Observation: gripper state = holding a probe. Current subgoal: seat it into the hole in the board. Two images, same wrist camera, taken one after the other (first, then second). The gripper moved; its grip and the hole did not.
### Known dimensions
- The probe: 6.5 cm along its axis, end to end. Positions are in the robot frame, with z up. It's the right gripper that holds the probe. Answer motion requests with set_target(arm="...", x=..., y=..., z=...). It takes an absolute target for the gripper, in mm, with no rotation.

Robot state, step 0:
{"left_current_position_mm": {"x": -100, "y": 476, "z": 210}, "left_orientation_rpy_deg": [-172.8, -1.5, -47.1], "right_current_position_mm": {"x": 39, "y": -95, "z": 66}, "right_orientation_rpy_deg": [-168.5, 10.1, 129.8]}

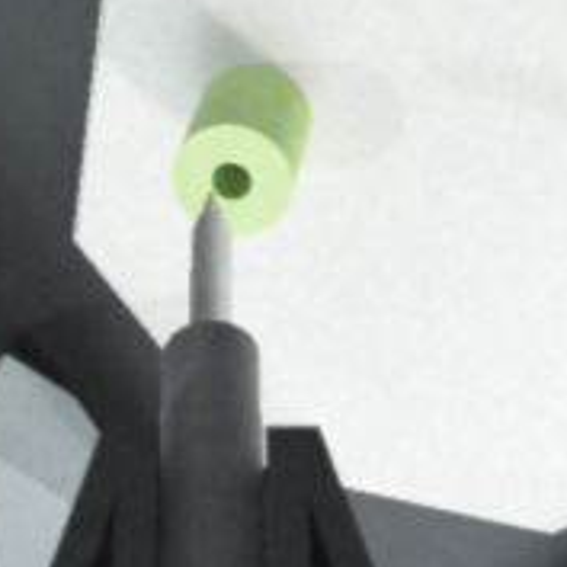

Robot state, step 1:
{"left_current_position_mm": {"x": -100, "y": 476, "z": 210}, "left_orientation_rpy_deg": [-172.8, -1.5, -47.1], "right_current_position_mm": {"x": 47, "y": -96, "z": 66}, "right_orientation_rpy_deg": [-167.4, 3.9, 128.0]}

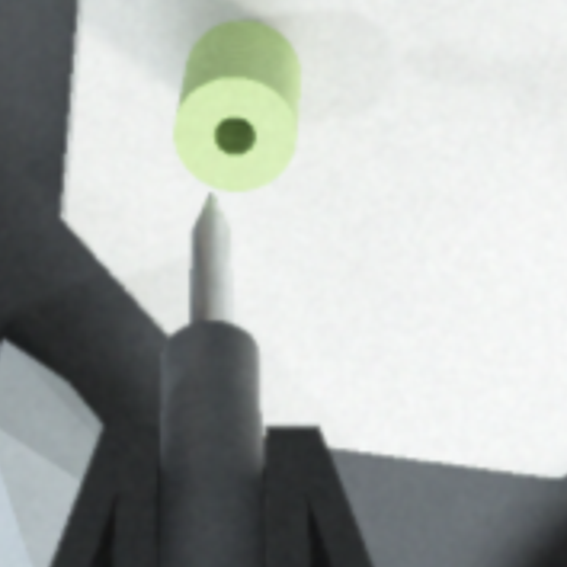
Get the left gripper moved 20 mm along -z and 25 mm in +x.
set_target(arm="left", x=-75, y=476, z=190)
